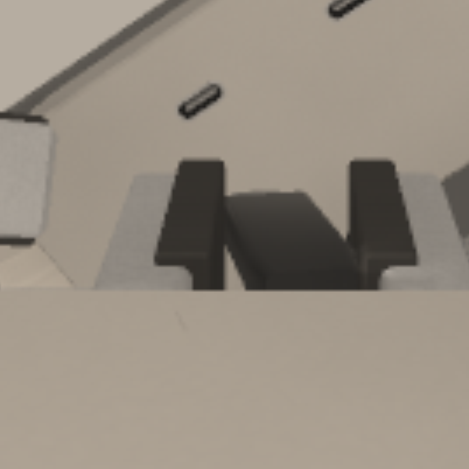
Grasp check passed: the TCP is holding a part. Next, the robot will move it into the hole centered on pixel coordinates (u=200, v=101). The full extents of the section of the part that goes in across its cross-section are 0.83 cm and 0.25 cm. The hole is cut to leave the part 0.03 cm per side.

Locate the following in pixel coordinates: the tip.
(255, 199)
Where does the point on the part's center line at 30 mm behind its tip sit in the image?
(295, 262)
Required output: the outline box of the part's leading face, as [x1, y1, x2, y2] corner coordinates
[227, 189, 282, 208]
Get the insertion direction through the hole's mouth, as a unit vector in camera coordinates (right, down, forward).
[-0.02, -0.27, 0.96]
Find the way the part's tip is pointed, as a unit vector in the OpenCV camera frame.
[-0.21, -0.11, 0.97]
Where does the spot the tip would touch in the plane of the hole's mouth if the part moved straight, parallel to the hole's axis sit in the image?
(261, 120)
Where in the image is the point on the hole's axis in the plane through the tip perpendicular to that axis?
(181, 176)
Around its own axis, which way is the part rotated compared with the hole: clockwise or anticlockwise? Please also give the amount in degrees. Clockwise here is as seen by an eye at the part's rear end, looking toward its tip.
Clockwise, 35°
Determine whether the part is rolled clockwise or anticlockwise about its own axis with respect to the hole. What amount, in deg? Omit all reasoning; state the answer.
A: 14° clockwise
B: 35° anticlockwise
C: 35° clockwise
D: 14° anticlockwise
C
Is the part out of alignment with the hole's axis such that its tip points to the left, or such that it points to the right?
Left
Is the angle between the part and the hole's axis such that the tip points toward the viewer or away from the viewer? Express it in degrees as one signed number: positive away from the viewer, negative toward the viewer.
+11
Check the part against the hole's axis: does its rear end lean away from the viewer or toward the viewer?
Toward
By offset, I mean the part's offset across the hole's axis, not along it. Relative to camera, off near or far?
Far
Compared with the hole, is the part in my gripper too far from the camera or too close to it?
It's too far from the camera.
